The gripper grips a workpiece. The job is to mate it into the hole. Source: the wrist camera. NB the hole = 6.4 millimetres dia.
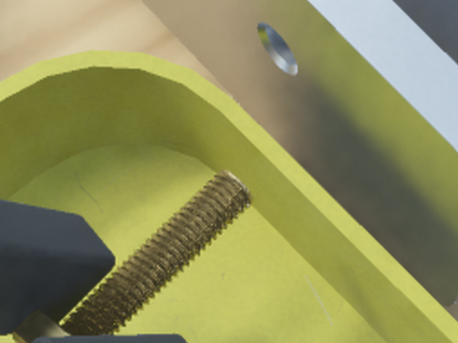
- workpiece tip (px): [237, 186]
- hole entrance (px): [277, 48]
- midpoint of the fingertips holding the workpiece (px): [110, 333]
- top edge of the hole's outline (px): [262, 28]
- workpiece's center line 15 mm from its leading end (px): [150, 268]
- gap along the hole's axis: 16.4 mm
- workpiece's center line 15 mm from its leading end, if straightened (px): [142, 260]
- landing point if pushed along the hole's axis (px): [335, 110]

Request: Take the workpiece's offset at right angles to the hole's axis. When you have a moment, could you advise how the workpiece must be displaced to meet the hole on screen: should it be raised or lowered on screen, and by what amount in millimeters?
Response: Raised, 10.7 mm

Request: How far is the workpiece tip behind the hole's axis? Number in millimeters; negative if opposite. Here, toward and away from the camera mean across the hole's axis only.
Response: -3.8

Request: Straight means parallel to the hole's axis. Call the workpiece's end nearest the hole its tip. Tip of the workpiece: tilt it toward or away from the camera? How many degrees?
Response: Toward, 2.5°

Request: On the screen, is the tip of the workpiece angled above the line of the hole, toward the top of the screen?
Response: Yes

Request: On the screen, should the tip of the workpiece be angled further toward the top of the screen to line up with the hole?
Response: No
